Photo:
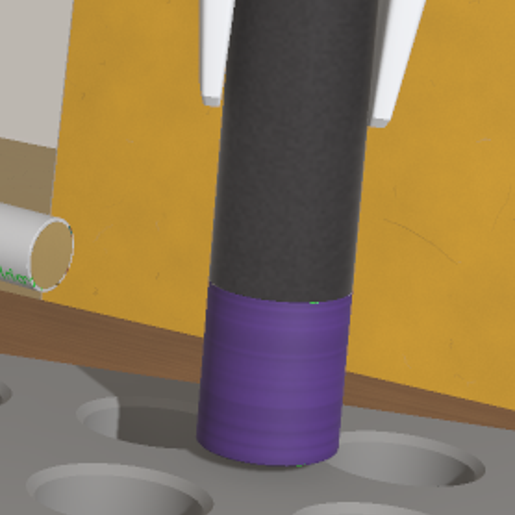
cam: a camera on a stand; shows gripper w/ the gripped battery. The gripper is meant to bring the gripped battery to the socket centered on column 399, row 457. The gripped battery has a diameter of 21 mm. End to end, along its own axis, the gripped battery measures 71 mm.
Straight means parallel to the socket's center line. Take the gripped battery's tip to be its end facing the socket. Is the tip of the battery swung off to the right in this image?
Yes.

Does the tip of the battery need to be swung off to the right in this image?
No.

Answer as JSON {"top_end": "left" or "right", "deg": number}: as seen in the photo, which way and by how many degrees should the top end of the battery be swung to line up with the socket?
{"top_end": "right", "deg": 2.0}

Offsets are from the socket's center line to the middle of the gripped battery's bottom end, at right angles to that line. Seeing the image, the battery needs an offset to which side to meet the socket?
The right

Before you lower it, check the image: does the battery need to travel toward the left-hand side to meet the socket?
No

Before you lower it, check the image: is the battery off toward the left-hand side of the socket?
Yes

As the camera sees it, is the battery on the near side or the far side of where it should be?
the near side

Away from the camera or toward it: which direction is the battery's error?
Toward the camera.
